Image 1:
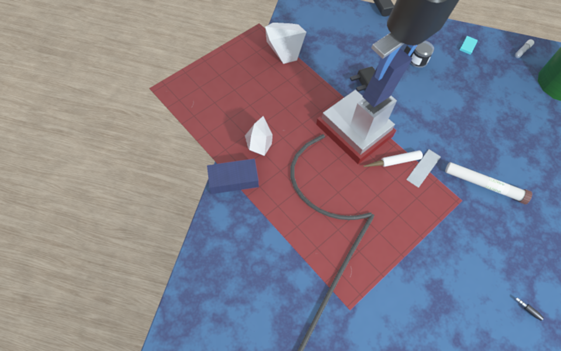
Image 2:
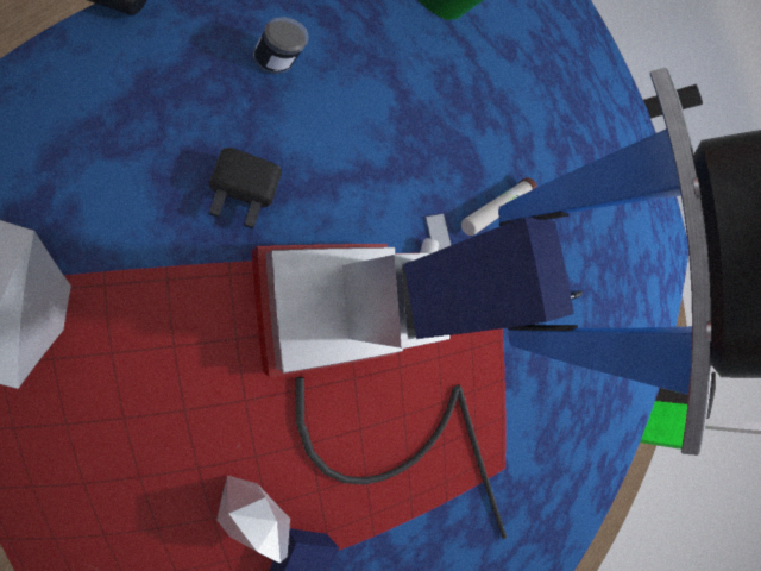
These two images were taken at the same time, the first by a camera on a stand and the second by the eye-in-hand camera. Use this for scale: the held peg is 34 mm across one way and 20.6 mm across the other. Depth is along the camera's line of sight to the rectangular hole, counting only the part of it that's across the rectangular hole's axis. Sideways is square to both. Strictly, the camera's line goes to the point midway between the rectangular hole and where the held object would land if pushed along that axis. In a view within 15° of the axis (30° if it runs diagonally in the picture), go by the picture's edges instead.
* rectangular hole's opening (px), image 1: [377, 101]
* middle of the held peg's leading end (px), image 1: [376, 96]
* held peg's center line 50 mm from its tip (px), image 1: [391, 68]
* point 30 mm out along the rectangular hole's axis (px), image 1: [383, 86]
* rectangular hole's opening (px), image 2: [423, 298]
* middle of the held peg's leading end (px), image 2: [427, 299]
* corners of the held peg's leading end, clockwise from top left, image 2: [403, 263], [437, 262], [449, 332], [416, 339]
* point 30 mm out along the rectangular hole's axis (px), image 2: [468, 297]
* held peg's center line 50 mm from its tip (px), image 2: [516, 277]
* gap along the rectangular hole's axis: 7.5 mm
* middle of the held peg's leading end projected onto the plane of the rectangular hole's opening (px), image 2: [417, 299]
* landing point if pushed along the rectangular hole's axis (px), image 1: [375, 100]

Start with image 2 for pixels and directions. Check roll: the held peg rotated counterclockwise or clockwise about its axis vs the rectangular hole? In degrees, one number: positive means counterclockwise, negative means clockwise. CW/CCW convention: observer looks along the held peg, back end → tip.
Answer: 0

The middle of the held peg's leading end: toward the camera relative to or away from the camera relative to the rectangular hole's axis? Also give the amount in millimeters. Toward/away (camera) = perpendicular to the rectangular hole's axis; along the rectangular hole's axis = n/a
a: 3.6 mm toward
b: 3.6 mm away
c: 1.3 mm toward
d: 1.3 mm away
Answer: a

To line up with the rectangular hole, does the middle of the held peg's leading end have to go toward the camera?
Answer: no

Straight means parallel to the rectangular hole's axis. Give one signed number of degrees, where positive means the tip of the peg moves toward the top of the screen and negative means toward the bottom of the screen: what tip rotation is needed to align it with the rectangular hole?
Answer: 8

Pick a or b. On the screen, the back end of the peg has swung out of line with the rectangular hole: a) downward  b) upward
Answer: b

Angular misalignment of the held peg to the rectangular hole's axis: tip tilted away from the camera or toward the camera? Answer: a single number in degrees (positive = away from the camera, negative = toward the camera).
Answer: -2

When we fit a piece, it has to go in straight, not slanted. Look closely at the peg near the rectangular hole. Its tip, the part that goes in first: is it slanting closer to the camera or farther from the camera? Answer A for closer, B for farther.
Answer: A
